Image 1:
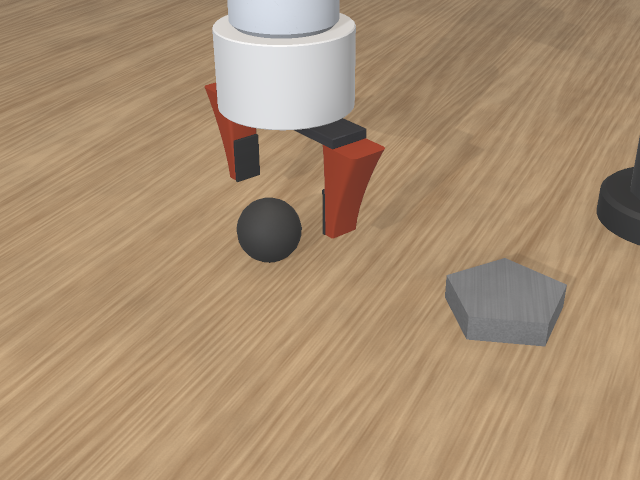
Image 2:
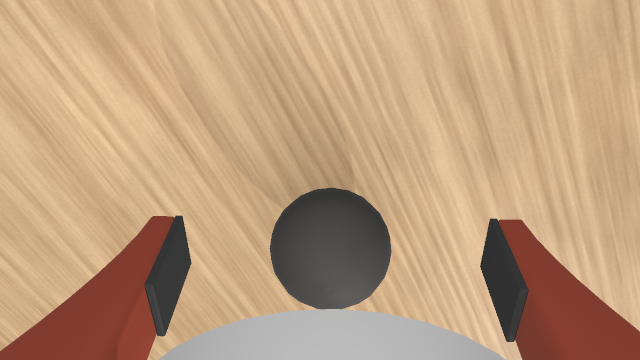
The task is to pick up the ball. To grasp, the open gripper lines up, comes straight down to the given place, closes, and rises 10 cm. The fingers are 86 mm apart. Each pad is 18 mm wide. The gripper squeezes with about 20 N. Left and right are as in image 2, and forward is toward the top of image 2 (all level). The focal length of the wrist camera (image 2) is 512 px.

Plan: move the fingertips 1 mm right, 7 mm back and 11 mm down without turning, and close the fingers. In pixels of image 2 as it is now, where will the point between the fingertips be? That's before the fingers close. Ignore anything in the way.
(337, 234)

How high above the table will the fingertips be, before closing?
23 mm

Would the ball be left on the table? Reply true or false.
false

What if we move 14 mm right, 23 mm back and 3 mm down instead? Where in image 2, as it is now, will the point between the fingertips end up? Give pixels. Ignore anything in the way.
(378, 291)

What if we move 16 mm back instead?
(333, 282)

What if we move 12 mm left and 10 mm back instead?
(295, 265)
